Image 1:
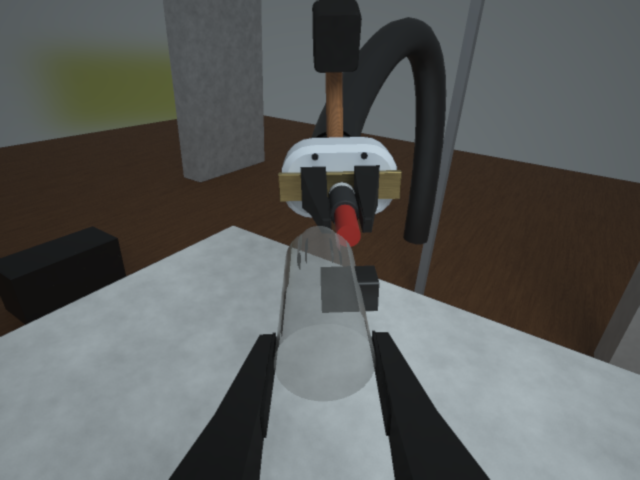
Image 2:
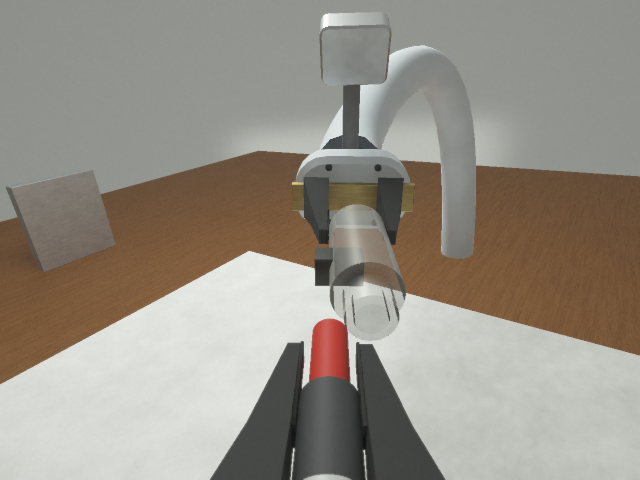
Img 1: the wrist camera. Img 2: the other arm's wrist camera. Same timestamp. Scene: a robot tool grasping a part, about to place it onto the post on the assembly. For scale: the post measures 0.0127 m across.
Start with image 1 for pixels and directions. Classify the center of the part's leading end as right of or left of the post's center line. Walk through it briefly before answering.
Leading end at (318,244), post at (348,236)
Gap along the axis ≈ 8.8 mm
Pushed straight on, it lands at (318,237)
Its miss has a component of 29.9 px left
Scale that way ≈ 1.91 px/mm
Offset = 29.9 / 1.91 = 15.7 mm
So: left
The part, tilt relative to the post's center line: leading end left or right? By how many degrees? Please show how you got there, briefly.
Leading end at (318,244)
50 mm back along its center line: (321,302)
If it were straight, that would be at (319,303)
The difference has a component of 2.0 px right
At about 2.58 px/mm, that's 2.0 / 2.58 = 0.8 mm
Its back end leans asin(0.8 / 50) = 1° that way, so its leading end points left
So: left, 1°
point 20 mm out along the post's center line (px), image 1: (351,254)
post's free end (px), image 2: (330,333)
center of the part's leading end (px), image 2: (371,319)
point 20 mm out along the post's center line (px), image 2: (330,301)
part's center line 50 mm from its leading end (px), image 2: (361,257)
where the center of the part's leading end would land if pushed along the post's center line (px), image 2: (373,334)
